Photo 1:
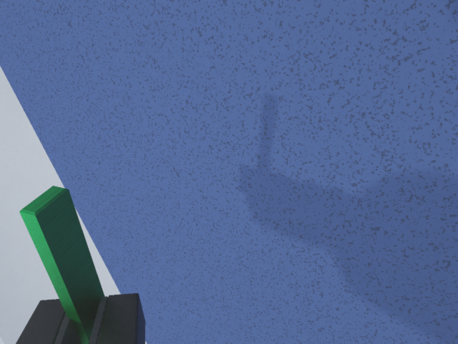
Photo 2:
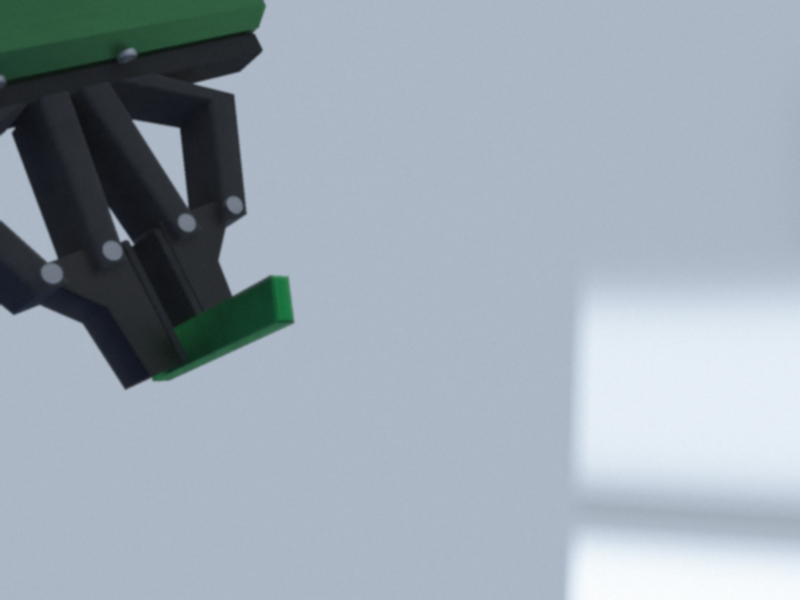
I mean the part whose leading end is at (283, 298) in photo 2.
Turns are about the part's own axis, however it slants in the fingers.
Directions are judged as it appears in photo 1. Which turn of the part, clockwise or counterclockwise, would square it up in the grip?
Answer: Counterclockwise
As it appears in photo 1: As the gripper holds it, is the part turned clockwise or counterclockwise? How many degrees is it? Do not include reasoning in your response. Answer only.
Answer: Clockwise, 23.7°
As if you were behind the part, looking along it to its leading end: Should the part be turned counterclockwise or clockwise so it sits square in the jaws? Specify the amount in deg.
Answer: Clockwise, 23.7°
